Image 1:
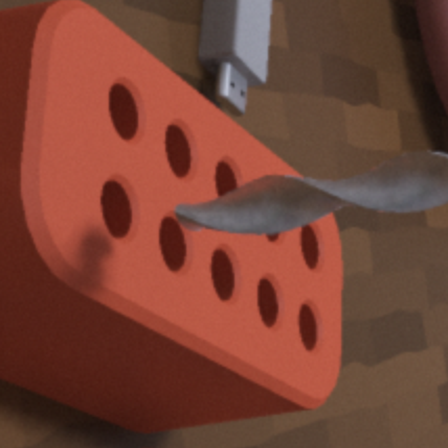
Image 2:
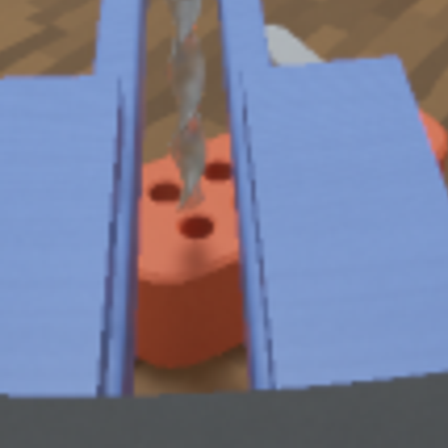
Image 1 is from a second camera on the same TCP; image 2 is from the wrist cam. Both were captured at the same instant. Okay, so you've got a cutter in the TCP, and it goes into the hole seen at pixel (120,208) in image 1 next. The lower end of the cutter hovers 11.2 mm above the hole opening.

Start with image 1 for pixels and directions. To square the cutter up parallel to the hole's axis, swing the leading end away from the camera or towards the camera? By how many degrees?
Away, 0.9°
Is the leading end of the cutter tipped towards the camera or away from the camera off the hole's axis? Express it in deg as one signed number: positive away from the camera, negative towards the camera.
-0.9
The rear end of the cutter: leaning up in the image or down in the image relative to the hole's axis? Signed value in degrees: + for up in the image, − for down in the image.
-0.1
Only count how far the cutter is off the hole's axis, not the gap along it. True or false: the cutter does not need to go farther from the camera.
False
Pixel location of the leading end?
(189, 217)
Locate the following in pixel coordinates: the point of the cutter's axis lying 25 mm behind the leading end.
(390, 185)
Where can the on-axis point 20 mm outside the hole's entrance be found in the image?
(274, 183)
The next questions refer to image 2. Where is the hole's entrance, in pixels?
(196, 225)
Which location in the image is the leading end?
(190, 203)
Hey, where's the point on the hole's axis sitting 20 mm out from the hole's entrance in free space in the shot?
(193, 152)
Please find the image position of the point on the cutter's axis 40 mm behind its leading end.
(184, 33)
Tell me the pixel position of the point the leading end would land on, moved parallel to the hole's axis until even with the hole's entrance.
(191, 243)
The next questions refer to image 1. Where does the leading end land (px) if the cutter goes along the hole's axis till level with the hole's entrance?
(101, 231)
